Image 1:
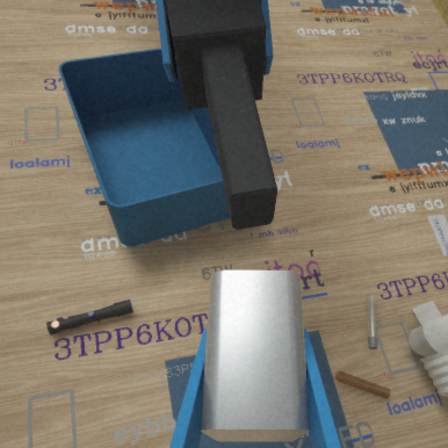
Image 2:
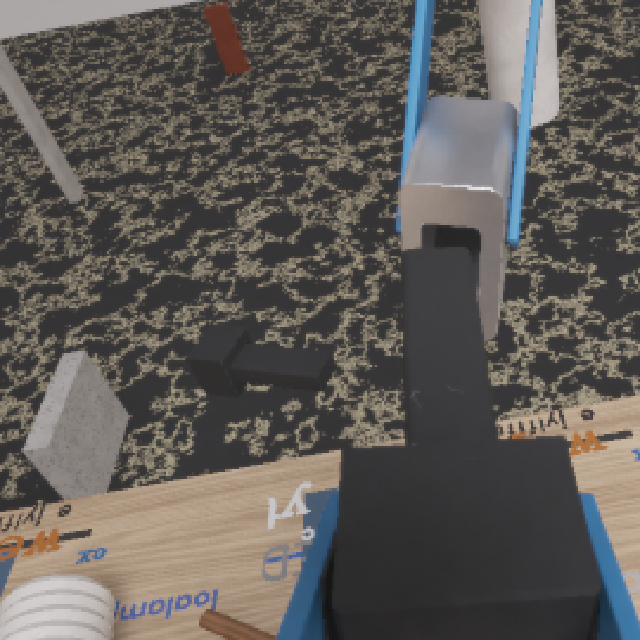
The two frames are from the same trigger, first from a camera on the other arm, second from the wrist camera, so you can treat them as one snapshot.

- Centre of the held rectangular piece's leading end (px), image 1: [254, 212]
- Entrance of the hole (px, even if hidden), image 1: [256, 303]
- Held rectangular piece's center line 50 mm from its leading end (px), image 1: [231, 111]
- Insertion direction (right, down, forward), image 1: [0.00, 0.89, -0.45]
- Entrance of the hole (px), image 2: [450, 263]
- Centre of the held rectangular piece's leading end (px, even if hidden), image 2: [436, 290]
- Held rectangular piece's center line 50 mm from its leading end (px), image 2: [448, 427]
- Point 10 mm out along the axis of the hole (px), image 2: [445, 285]
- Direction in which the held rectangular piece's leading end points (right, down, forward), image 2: [-0.09, -0.64, 0.76]
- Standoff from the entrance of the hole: 31 mm
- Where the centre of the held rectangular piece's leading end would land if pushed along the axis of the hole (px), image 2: [452, 217]
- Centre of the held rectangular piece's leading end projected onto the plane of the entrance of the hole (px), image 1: [254, 284]
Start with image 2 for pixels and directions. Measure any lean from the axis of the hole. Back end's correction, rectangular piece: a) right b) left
b
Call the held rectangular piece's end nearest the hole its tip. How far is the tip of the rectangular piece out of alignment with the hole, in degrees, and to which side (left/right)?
9.9 degrees, left
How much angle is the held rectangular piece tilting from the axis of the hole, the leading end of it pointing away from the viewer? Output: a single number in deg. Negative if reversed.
9.7
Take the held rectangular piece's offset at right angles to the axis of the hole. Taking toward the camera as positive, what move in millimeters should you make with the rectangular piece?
-17 mm
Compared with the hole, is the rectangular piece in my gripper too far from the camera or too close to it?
It's too close to the camera.
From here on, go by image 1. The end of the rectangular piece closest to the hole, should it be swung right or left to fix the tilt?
It should be swung left.
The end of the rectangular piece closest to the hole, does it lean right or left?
It leans right.
